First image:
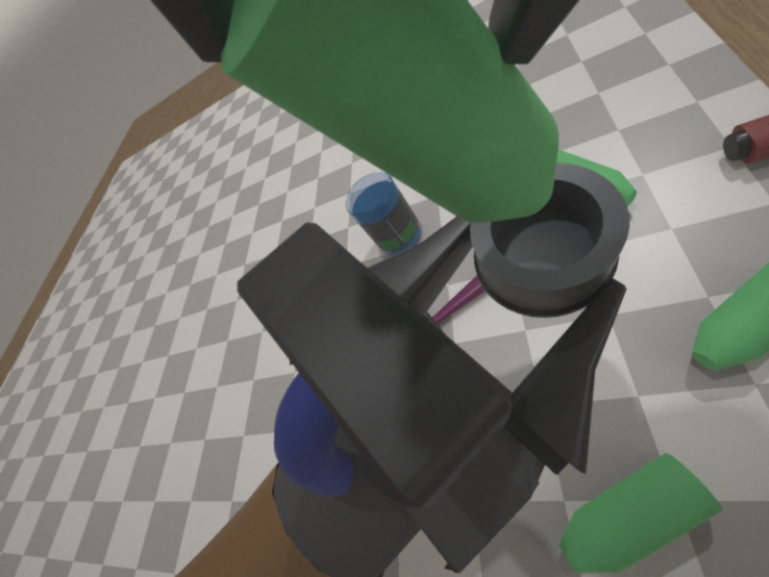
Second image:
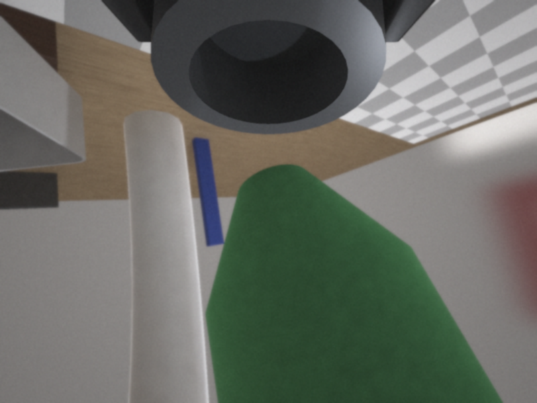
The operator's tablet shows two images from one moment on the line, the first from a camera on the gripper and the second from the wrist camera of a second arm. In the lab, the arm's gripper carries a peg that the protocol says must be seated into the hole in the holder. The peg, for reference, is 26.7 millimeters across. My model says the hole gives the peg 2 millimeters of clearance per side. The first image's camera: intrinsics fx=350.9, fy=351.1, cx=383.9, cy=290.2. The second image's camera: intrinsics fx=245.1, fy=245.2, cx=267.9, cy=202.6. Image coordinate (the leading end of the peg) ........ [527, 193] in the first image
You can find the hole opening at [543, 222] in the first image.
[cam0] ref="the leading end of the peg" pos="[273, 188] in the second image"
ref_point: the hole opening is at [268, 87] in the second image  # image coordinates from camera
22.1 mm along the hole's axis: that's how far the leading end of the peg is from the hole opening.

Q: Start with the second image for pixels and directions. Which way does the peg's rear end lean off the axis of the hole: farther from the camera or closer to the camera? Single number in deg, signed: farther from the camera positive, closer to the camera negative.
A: -20
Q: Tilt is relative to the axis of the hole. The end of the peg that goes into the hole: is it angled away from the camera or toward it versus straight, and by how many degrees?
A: Away from the camera, 20°
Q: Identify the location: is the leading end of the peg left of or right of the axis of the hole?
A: Right
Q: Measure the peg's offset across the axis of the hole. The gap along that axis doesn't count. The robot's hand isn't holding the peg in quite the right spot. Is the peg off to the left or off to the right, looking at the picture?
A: It's off to the right.
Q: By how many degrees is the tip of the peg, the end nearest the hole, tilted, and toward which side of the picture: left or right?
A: 16° to the left
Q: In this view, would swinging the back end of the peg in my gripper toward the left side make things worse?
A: No
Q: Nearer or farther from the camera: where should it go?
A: farther
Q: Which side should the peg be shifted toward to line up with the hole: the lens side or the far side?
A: the far side
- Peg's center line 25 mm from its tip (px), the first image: [470, 142]
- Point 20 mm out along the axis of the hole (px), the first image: [547, 181]
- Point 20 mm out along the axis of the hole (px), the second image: [268, 184]
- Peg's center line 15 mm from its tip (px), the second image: [305, 279]
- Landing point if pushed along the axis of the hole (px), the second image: [273, 66]
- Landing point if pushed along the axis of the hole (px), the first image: [527, 236]
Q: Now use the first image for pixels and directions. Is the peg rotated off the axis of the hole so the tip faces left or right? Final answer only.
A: Right
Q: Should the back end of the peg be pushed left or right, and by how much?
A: Right, 24°
